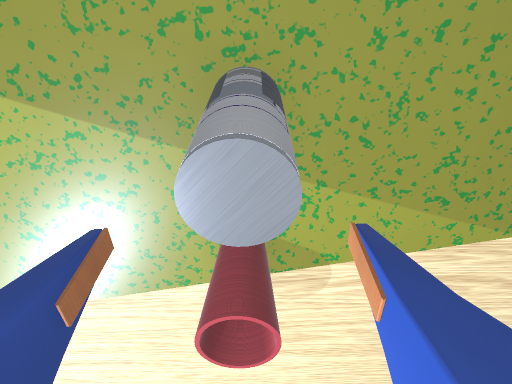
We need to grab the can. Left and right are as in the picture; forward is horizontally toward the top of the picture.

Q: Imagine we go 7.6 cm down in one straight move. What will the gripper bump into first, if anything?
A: Nothing
